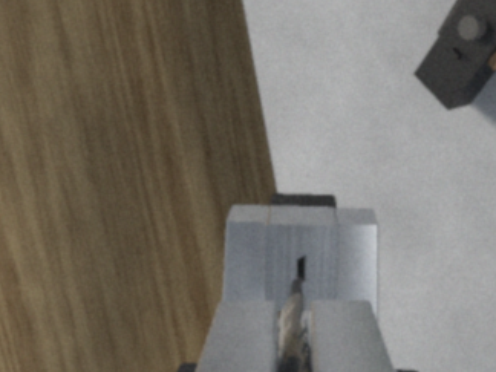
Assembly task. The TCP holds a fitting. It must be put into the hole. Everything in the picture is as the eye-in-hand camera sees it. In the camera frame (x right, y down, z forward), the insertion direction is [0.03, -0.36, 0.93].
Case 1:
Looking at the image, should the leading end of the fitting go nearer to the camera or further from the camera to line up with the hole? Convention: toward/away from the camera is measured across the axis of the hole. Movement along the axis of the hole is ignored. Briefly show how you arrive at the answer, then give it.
Tip at (294, 289), hole at (301, 269)
Gap along the axis ≈ 20.0 mm
Pushed straight in, it lands at (296, 252)
Its miss has a component of 15.9 px nearer to the camera
Scale that way ≈ 4.23 px/mm
Offset = 15.9 / 4.23 = 3.8 mm
Final answer: further

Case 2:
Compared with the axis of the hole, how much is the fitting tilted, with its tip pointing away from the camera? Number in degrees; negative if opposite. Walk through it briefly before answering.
Tip at (294, 289)
30 mm back along its center line: (294, 365)
If it were straight, that would be at (289, 365)
The difference has a component of 0.0 px nearer to the camera
At about 5.55 px/mm, that's 0.0 / 5.55 = 0.0 mm
Its tail end leans asin(0.0 / 30) = 0° that way
Final answer: 0

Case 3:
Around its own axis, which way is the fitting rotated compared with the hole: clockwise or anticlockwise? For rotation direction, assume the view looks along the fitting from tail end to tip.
clockwise

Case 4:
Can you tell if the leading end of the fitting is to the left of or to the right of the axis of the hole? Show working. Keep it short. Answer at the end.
Tip at (294, 289), hole at (301, 269)
Gap along the axis ≈ 20.0 mm
Pushed straight in, it lands at (296, 252)
Its miss has a component of 5.6 px to the left
Scale that way ≈ 4.55 px/mm
Offset = 5.6 / 4.55 = 1.2 mm
Final answer: left
